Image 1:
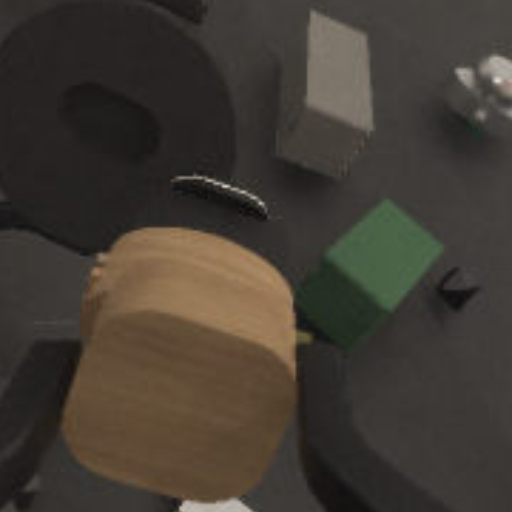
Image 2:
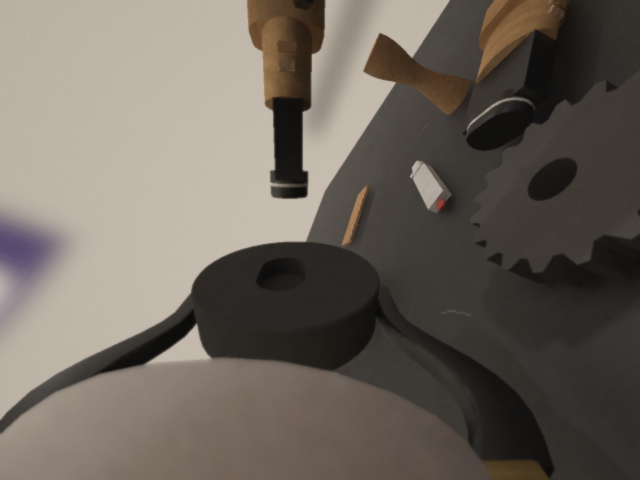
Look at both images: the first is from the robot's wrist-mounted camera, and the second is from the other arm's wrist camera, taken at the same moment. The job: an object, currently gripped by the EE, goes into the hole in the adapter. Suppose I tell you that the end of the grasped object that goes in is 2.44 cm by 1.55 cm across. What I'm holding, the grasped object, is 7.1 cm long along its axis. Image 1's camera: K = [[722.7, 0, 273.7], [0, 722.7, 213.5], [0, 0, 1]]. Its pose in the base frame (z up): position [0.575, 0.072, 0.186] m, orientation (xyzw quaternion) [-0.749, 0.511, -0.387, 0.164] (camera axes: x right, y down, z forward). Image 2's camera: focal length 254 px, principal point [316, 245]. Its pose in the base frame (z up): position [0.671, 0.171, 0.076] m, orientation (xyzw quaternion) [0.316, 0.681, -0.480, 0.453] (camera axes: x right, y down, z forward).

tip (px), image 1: [215, 210]
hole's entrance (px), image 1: [108, 125]
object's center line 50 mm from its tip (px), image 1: [193, 328]
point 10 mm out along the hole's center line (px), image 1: [98, 134]
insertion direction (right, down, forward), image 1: [0.02, -0.33, 0.94]
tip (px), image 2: [289, 195]
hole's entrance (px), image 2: [282, 272]
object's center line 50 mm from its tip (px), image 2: [287, 58]
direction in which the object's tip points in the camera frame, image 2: [-0.02, 0.95, 0.32]
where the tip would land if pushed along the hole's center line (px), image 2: [291, 241]
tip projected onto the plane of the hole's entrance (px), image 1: [223, 181]
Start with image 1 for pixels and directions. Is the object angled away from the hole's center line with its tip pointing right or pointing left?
left
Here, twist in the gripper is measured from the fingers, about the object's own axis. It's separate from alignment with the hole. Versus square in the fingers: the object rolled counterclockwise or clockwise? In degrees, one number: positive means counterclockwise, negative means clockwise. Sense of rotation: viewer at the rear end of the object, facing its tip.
-20
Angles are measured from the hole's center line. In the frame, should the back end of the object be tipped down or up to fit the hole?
up
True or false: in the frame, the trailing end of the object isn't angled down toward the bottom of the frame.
False
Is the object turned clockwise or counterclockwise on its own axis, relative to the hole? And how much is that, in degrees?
counterclockwise, 5°
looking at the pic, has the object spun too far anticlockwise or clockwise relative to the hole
anticlockwise
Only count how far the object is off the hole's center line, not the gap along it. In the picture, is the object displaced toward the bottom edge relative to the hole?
Yes
